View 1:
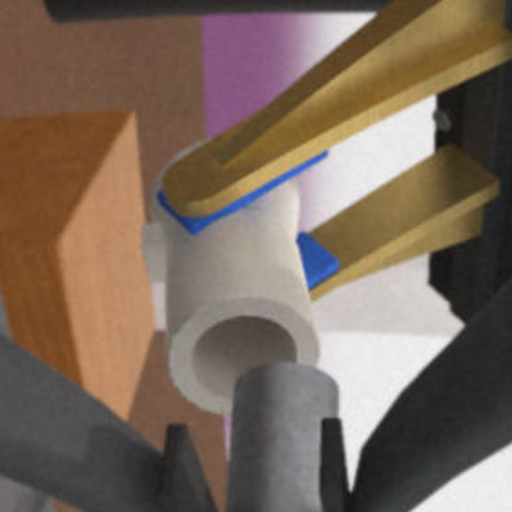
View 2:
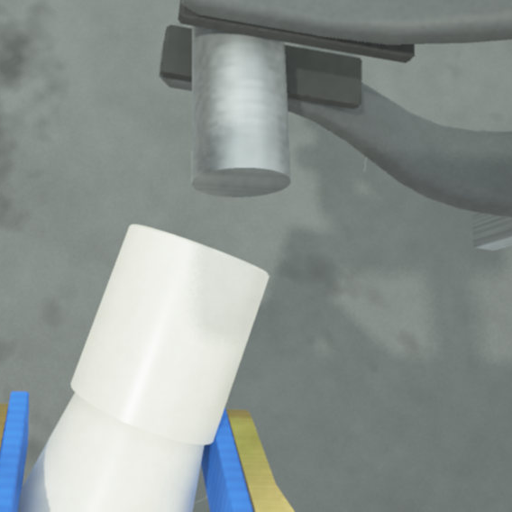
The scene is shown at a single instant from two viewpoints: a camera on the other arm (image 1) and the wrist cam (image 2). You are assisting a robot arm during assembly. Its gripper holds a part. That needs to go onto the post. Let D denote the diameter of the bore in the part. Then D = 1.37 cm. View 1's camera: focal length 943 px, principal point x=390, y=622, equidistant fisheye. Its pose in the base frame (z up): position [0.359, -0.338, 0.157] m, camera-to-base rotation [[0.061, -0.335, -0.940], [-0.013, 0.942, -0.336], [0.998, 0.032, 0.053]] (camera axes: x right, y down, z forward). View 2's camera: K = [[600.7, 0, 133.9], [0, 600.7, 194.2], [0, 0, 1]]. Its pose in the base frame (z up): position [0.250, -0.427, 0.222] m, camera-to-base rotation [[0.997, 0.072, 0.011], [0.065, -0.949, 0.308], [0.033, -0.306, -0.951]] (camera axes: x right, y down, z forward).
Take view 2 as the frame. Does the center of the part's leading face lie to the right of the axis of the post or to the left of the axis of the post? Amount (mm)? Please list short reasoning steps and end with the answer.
Leading end at x=198, y=249, post at x=240, y=183
Gap along the axis ≈ 7.7 mm
Pushed straight on, it lands at x=198, y=195
Its miss has a component of 41.9 px to the left
Scale that way ≈ 7.53 px/mm
Offset = 41.9 / 7.53 = 5.6 mm
Final answer: Left, 5.6 mm

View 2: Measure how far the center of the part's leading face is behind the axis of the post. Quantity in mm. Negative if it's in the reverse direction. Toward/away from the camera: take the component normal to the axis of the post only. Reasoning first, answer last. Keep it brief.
View 2: leading end at x=198, y=249, post at x=240, y=183
View 1: leading end at x=244, y=359, post at x=286, y=391
Let g be the gap along the axis, d the offset away from view 2's camera, and s the offset to the right in view 2
s ≈ -5.6 mm
In view 2 it looks 8.8 mm out along the axis: 0.95 g + 0.3 d + 0.01 s = 8.8
In view 1 it looks -5.6 mm across the axis (right is positive): -0.99 d + 0.11 s = -5.6
Solving: g = 7.7 mm, d = 5.0 mm
Final answer: 5.0

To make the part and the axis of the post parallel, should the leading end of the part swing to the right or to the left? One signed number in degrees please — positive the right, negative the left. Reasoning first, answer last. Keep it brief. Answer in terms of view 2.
Leading end at x=198, y=249
30 mm back along its center line: x=120, y=467
If it were straight, that would be at x=199, y=493
The difference has a component of 81.0 px to the left
At about 7.97 px/mm, that's 81.0 / 7.97 = 10.2 mm
Its rear end leans asin(10.2 / 30) = 20° that way, so its leading end points to the right
Final answer: -20

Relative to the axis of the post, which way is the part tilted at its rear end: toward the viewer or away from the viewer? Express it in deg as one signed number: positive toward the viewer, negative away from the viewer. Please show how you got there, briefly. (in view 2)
If it were straight, the part would be seen about 79° from end-on
It's seen about 86° from end-on
Its rear end leans 86 - 79 = 7° away from the viewer, so its leading end points toward the viewer
Final answer: -7

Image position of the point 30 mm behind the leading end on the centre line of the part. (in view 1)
x=229, y=241

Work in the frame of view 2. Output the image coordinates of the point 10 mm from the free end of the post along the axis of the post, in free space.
x=242, y=259

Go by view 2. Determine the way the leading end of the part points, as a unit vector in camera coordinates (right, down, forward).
[0.35, -0.93, 0.12]

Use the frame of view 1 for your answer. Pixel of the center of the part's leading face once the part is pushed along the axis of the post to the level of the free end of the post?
x=240, y=410
